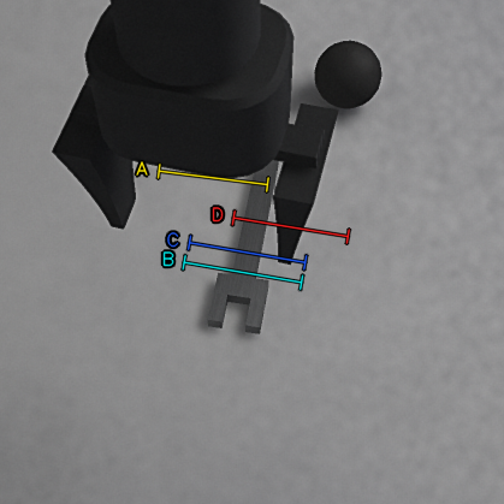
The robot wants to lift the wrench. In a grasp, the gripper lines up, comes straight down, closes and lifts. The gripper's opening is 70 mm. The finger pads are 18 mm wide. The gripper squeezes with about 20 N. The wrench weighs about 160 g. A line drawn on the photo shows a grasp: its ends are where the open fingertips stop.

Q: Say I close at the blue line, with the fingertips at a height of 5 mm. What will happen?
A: It's held firmly, and lifts cleanly.
